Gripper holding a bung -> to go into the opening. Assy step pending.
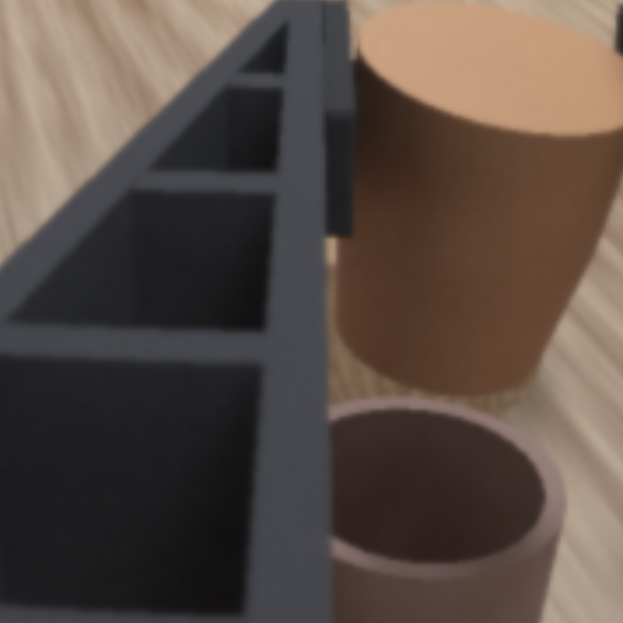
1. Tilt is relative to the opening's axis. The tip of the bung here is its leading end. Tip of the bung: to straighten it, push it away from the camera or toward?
Toward

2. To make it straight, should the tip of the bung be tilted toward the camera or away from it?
The tip should be tilted 3° toward the camera.

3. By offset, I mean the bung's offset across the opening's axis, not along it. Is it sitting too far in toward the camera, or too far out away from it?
Too far out away from it

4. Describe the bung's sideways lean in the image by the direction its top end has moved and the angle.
Right, 5°

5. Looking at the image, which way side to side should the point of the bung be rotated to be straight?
Right

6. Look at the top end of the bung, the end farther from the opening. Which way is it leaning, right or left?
Right
